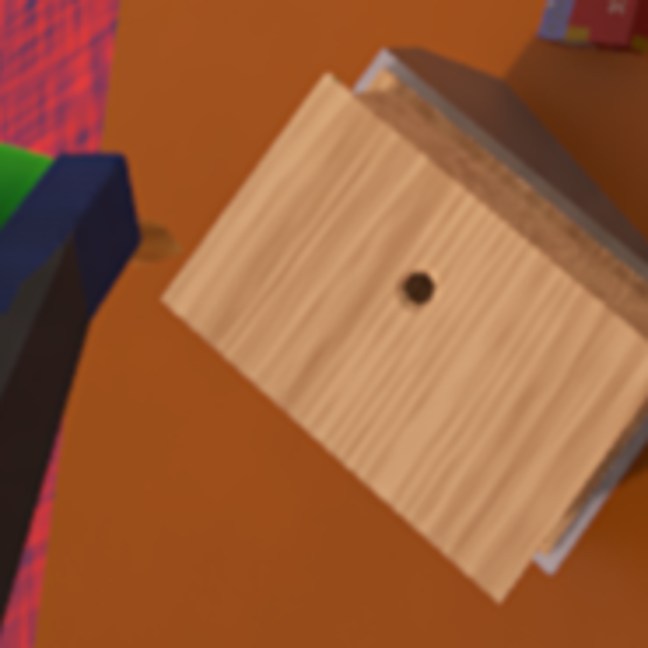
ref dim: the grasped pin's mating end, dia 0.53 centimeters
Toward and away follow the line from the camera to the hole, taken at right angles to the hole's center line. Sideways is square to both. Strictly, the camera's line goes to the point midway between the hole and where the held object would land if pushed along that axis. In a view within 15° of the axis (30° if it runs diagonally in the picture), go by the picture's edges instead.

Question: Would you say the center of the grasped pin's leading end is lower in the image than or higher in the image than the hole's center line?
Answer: higher

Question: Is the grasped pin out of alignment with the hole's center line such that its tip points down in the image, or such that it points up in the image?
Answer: down

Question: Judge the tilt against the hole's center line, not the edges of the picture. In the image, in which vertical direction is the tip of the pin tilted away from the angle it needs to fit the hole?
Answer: Down

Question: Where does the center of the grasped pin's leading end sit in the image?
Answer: [180, 250]

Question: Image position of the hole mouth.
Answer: [417, 288]

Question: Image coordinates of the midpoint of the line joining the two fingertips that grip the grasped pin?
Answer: [1, 198]

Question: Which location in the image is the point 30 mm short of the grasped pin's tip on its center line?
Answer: [49, 221]

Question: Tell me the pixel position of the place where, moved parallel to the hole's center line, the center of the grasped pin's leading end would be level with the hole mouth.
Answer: [392, 191]
